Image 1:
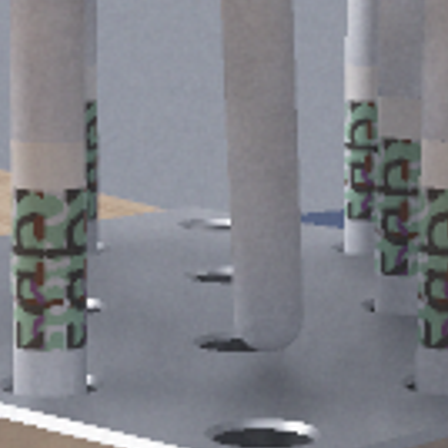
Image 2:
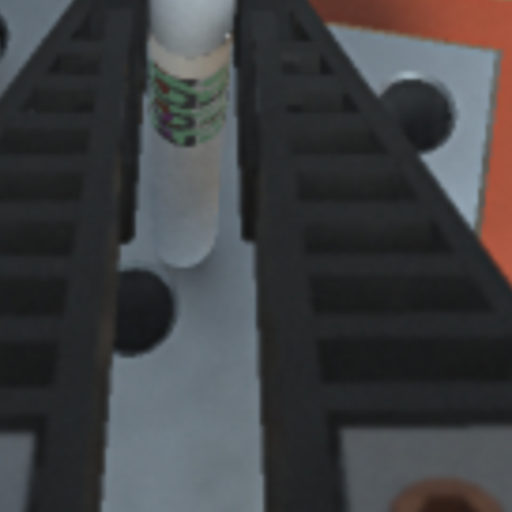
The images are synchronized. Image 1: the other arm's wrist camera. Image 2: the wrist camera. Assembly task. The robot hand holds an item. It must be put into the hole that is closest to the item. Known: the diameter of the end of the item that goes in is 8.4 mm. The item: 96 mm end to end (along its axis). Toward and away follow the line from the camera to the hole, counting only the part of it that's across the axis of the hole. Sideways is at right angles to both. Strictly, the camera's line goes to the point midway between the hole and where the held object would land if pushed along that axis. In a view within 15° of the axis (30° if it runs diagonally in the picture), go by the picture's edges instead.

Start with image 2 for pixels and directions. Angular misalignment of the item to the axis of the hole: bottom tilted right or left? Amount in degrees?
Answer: 5 deg left

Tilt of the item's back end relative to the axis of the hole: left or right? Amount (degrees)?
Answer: 5 deg right

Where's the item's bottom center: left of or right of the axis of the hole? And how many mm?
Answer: 8.8 mm right

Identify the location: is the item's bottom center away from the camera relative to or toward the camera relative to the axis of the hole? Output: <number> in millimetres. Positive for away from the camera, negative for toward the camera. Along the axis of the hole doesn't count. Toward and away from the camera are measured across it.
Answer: 5.4

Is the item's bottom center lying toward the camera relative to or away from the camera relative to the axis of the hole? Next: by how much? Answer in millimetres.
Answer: 5.4 mm away
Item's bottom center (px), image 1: (270, 350)
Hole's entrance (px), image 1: (242, 341)
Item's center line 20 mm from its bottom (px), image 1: (264, 189)
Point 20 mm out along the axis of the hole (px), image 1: (243, 184)
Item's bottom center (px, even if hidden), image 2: (183, 243)
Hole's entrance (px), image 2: (132, 308)
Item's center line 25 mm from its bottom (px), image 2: (185, 179)
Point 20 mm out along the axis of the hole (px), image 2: (115, 262)
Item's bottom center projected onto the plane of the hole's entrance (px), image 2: (183, 246)
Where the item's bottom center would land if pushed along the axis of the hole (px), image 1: (270, 359)
